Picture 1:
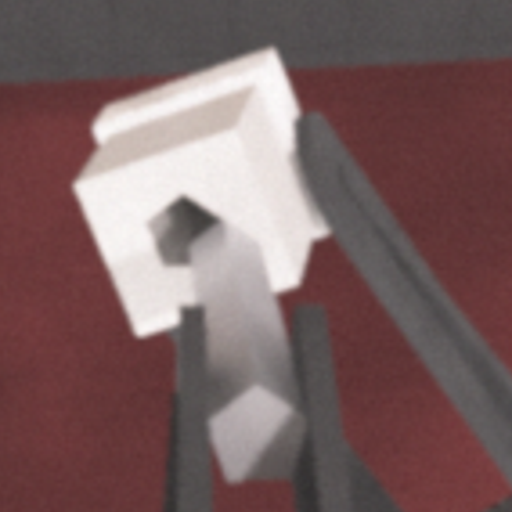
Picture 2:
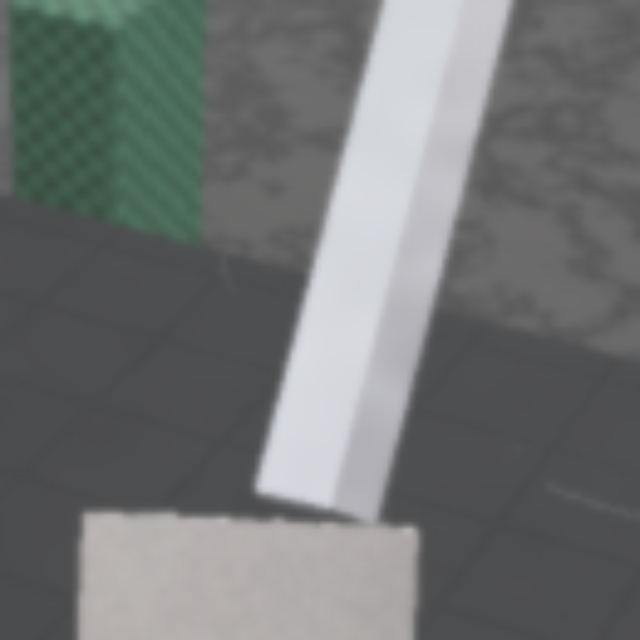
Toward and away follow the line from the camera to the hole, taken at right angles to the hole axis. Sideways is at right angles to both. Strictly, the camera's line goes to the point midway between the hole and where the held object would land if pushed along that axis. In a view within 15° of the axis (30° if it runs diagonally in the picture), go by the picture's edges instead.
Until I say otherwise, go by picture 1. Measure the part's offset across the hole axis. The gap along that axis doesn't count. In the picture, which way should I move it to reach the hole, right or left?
left
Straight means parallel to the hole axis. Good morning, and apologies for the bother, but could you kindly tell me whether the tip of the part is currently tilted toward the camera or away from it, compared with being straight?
Away
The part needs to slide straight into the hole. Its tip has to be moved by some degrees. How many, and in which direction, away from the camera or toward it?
11 degrees, toward the camera.
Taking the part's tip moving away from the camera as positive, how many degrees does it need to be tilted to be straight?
-11°
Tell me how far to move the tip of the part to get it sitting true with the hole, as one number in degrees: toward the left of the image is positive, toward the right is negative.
-6°
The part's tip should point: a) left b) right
b
